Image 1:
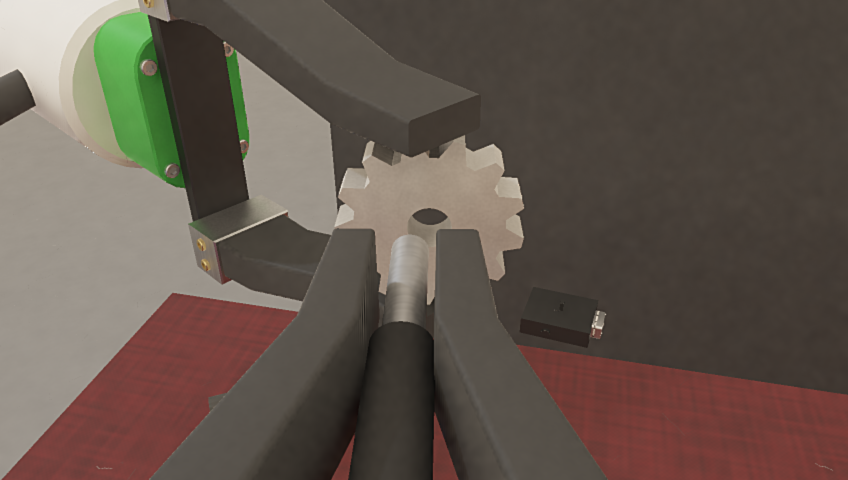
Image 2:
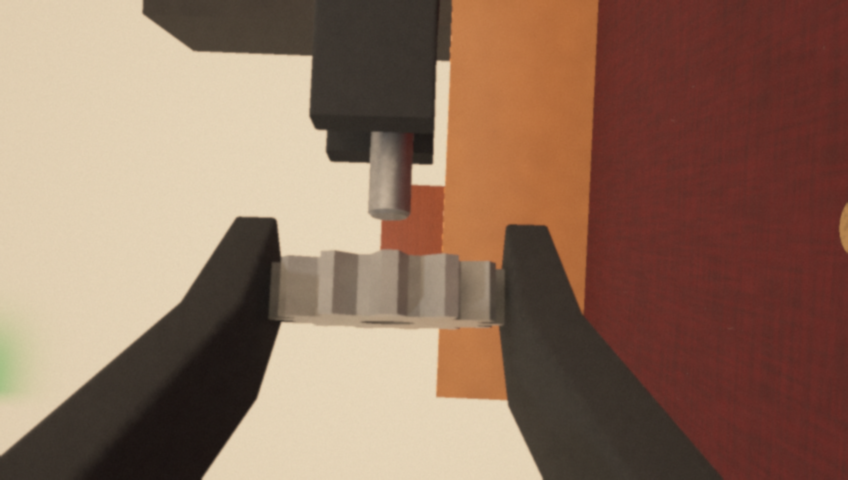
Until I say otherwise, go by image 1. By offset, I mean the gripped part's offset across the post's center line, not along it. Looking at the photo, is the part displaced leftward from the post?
No

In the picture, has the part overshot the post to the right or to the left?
It has overshot to the right.

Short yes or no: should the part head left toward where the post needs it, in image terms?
Yes
